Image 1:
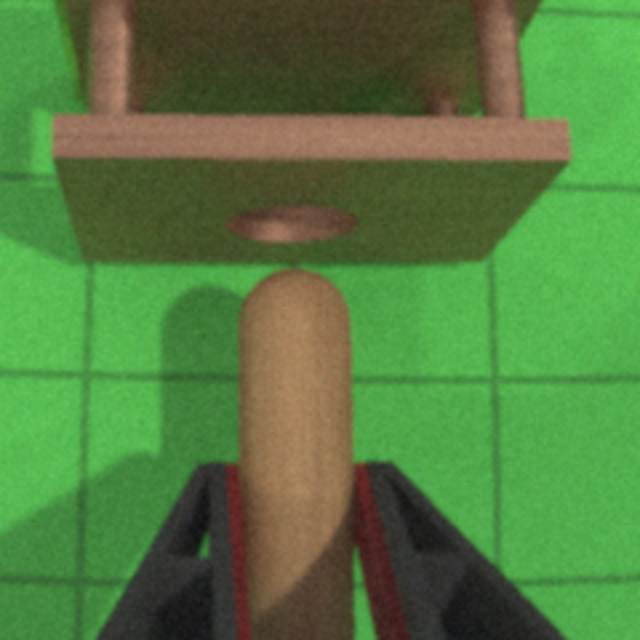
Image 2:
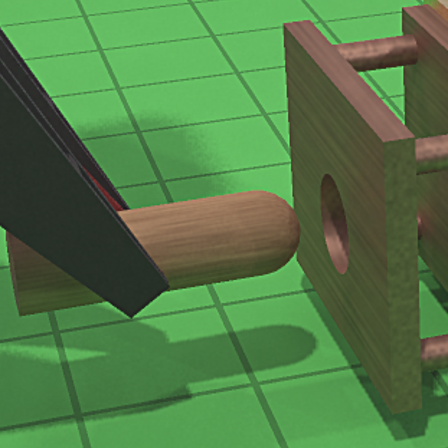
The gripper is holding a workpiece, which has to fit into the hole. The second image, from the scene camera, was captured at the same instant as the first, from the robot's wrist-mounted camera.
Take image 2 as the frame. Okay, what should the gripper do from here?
It's lined up and straight, so slide it straight in.

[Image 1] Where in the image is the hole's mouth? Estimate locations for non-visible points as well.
(291, 224)

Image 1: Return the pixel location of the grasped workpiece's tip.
(293, 270)

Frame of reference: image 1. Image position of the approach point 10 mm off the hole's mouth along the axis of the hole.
(293, 307)

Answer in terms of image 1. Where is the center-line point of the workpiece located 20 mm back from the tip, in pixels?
(295, 441)

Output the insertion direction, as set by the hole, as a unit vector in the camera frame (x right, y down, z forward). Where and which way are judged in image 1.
[0.01, -0.96, 0.29]

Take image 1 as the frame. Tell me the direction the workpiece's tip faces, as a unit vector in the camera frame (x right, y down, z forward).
[0.01, -0.96, 0.29]

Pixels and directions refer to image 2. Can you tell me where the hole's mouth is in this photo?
(334, 223)

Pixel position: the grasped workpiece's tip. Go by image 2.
(298, 226)

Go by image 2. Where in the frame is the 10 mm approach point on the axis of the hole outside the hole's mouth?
(271, 234)

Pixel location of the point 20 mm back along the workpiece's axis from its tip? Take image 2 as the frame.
(170, 247)

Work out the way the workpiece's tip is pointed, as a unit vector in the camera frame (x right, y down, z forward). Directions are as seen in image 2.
[0.95, -0.15, 0.25]

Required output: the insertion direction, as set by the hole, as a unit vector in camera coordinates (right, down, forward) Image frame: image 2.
[0.95, -0.15, 0.25]

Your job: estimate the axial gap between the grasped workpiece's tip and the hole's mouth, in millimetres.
5.8

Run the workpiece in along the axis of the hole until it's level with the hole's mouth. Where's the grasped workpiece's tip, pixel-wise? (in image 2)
(334, 220)

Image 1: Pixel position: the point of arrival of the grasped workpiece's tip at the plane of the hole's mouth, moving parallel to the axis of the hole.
(292, 223)
